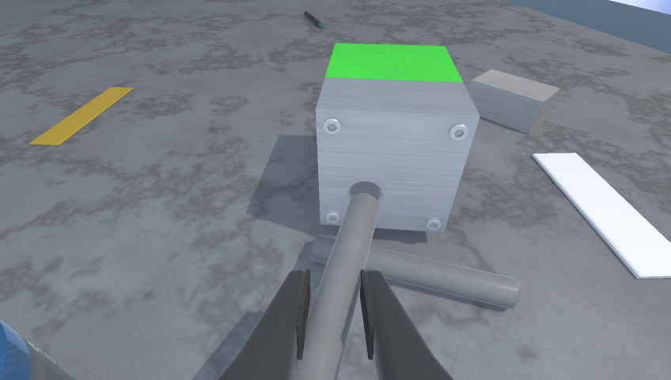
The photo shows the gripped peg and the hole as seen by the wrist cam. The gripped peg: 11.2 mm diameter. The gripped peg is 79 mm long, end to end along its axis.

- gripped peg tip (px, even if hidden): (365, 202)
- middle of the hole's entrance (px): (364, 195)
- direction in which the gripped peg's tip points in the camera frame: [0.26, -0.62, 0.74]
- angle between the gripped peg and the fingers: 30.7°
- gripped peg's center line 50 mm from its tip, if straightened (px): (360, 338)
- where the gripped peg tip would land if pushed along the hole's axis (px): (365, 186)
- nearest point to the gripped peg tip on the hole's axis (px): (364, 211)
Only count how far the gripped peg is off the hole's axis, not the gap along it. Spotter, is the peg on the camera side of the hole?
Yes
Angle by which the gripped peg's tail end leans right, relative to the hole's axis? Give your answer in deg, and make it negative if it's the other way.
-9.9
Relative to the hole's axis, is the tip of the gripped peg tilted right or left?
right
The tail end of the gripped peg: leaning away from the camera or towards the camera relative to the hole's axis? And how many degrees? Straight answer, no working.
towards, 0.6°
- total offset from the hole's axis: 4.4 mm
